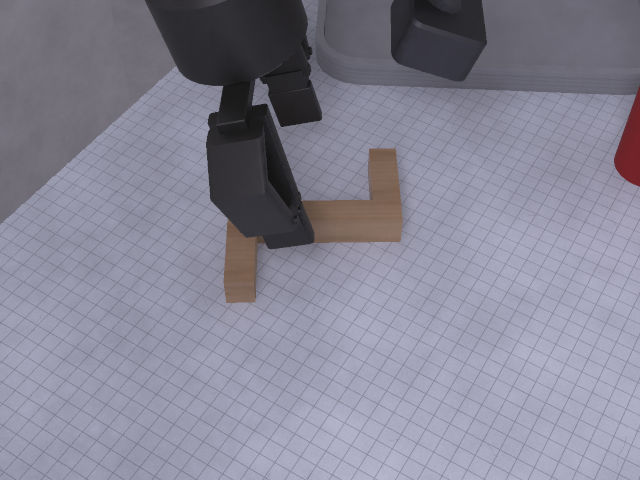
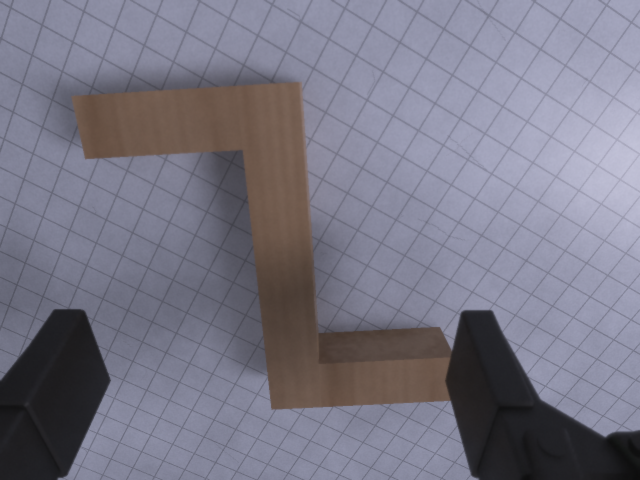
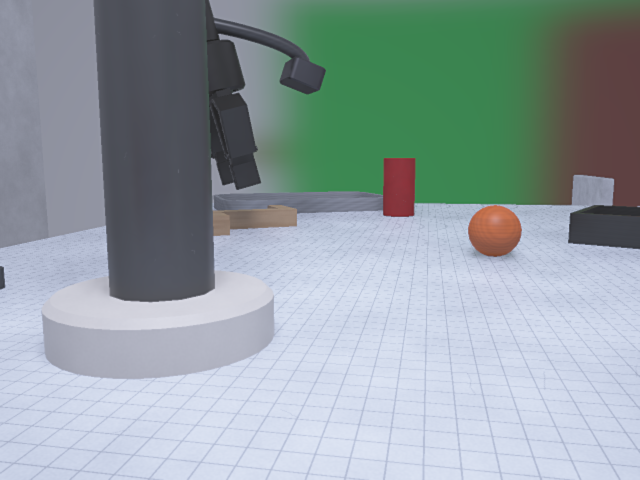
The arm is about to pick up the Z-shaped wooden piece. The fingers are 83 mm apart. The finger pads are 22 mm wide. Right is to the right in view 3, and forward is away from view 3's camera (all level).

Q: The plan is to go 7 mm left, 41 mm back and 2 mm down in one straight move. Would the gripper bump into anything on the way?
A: No
